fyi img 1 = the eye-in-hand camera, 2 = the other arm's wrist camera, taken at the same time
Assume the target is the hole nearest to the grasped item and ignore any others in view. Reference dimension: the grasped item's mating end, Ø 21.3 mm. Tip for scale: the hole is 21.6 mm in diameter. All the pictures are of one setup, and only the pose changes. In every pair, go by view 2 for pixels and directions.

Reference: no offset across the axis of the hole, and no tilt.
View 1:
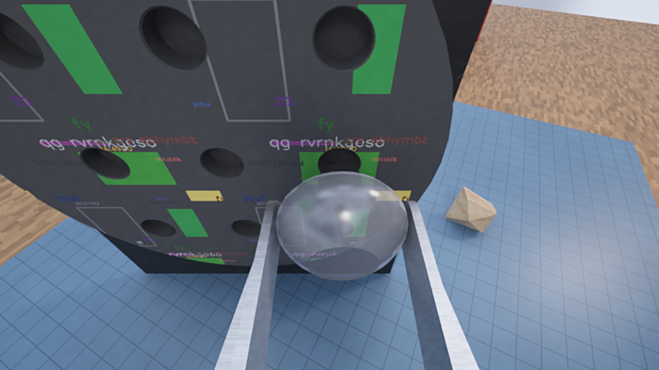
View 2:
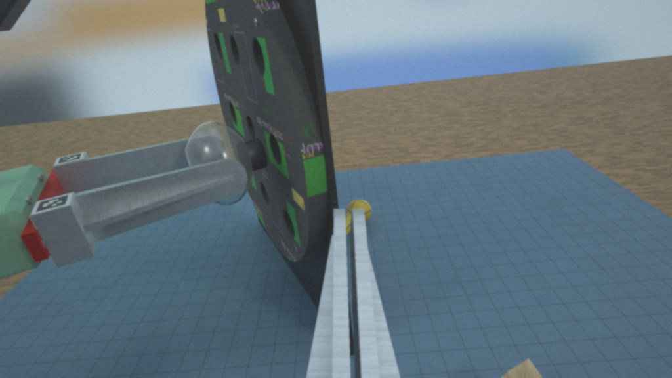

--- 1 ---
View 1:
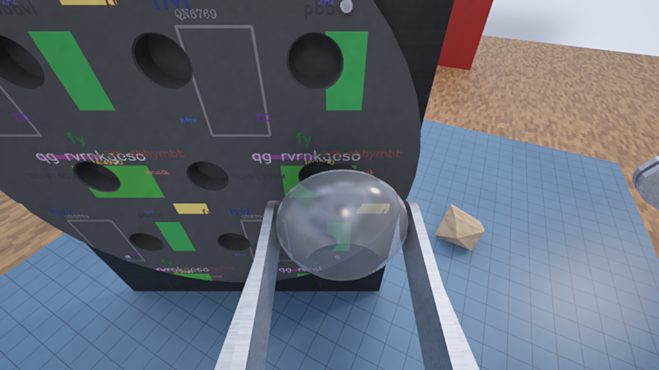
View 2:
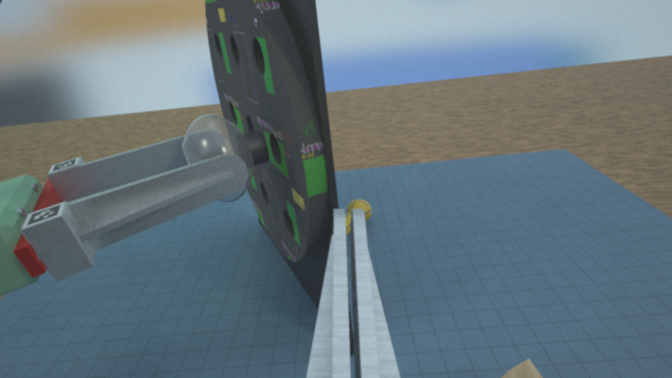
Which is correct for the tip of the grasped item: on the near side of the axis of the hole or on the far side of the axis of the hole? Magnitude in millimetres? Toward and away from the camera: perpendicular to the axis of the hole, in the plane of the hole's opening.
13 mm to the near side
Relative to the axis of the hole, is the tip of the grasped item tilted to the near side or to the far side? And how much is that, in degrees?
1° to the near side
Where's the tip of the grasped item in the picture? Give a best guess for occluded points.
(263, 145)
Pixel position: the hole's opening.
(275, 149)
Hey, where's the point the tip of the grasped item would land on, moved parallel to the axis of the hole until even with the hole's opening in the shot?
(278, 141)

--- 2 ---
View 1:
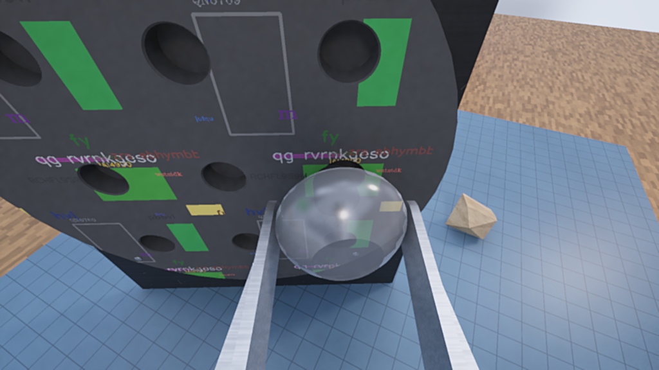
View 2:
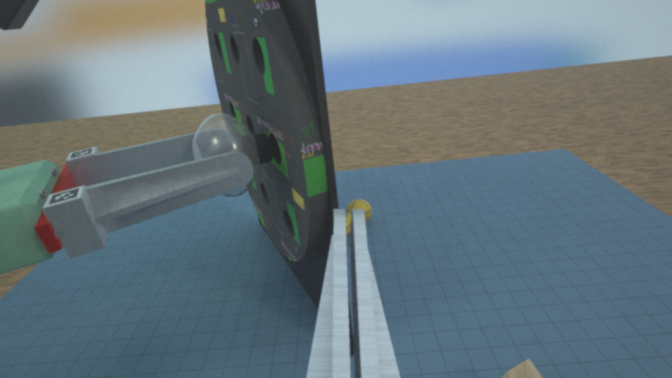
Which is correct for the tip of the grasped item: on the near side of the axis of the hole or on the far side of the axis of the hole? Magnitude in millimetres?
4 mm to the far side
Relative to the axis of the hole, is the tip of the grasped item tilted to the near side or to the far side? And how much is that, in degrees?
6° to the far side
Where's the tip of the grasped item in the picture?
(267, 147)
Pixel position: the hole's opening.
(275, 149)
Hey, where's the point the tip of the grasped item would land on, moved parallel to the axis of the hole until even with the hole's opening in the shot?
(272, 145)

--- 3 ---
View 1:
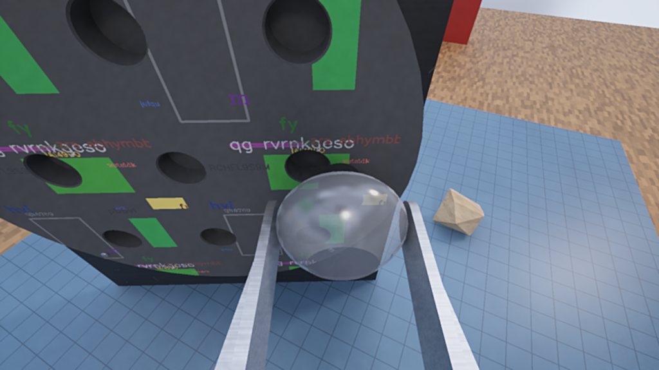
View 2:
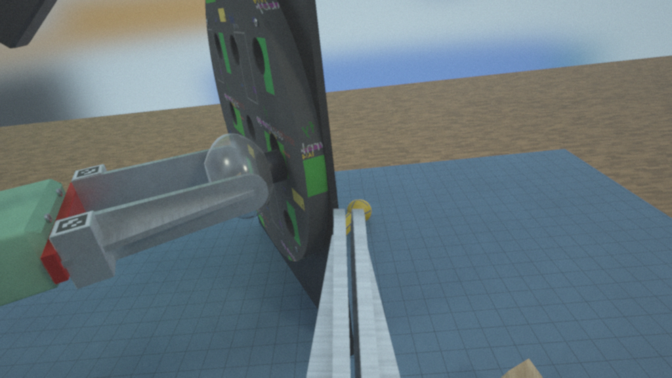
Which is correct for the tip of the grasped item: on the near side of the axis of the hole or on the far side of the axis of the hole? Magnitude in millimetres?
12 mm to the near side
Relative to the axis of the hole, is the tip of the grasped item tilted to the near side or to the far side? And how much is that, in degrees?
2° to the near side
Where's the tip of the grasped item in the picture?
(282, 164)
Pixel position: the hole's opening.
(275, 149)
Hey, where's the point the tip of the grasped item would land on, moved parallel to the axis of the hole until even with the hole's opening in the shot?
(284, 163)

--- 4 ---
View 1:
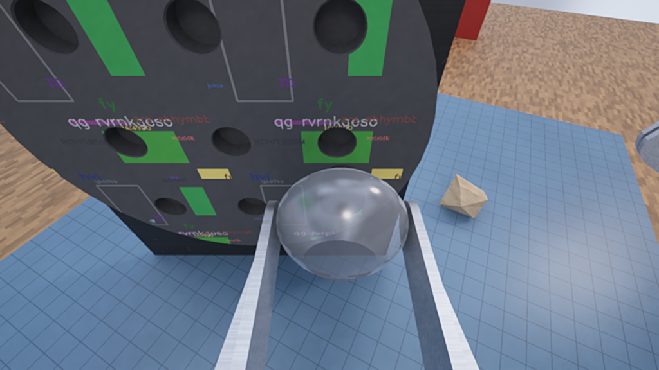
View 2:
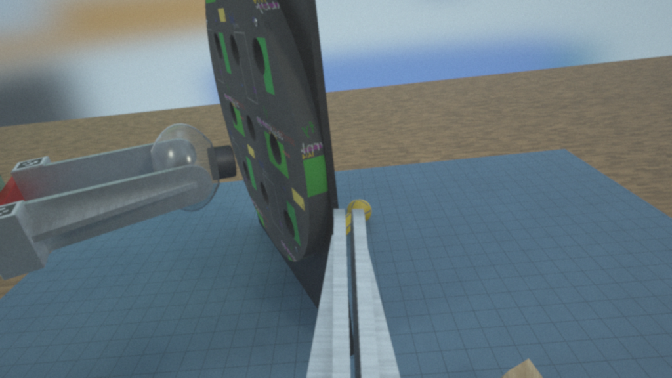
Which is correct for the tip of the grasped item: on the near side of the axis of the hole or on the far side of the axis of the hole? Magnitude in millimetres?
3 mm to the near side
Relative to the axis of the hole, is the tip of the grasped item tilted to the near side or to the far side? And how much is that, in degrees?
1° to the near side
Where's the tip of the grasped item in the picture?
(233, 160)
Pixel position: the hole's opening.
(275, 149)
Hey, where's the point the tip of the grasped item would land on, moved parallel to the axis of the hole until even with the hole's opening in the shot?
(276, 149)
